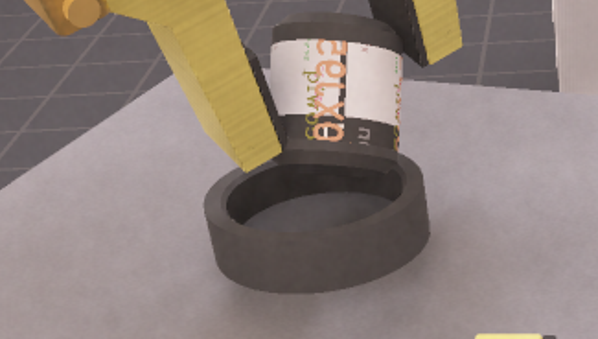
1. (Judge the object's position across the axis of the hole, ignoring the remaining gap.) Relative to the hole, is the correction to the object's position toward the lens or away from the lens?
Away from the lens
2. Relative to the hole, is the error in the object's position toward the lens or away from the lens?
Toward the lens
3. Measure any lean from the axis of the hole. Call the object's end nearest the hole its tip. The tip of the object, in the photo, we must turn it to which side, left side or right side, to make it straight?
right
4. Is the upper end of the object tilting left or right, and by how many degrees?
Right, 12 degrees
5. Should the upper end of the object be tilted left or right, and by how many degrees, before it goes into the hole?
Left, 12 degrees
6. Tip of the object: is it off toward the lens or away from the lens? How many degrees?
Toward the lens, 30°
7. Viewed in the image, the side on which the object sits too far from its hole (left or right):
Right
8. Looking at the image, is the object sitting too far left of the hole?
No
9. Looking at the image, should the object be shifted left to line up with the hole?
Yes
